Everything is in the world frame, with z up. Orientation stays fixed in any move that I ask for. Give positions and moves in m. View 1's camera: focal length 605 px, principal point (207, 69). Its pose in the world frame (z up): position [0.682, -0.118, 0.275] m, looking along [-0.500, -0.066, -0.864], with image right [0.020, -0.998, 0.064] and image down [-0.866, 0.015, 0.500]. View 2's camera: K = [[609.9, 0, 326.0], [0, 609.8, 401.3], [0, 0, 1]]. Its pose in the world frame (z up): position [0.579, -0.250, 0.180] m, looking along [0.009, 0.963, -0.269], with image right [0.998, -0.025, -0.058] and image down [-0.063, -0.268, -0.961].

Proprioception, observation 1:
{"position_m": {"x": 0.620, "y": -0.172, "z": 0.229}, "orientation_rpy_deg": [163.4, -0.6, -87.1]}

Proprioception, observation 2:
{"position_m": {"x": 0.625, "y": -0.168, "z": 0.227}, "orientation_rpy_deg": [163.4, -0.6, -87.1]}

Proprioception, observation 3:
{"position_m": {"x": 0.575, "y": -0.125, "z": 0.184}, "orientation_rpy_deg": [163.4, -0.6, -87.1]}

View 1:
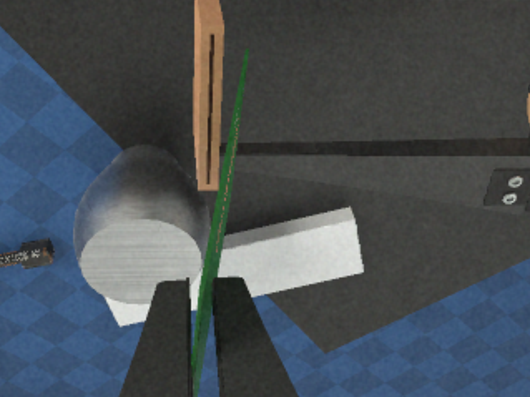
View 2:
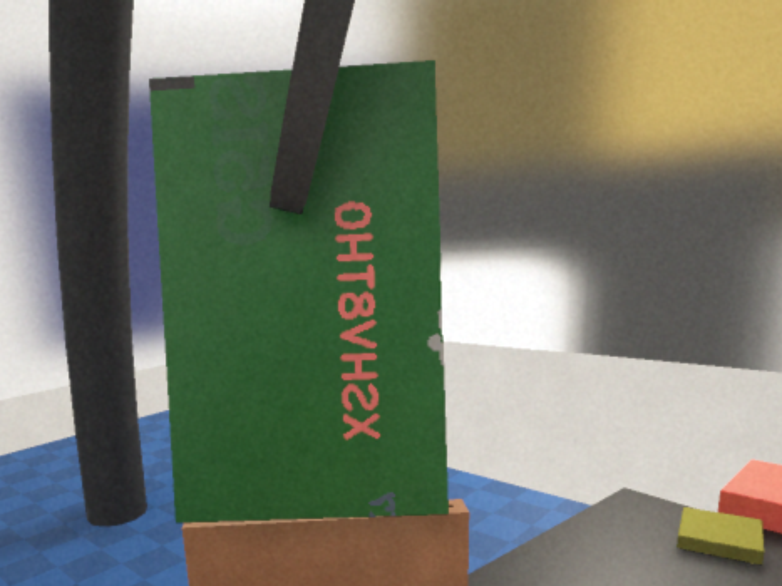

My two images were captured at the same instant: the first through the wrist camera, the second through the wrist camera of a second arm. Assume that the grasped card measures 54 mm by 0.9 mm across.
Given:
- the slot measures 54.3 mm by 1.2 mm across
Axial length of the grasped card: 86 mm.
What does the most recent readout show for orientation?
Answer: [163.4, -0.6, -87.1]
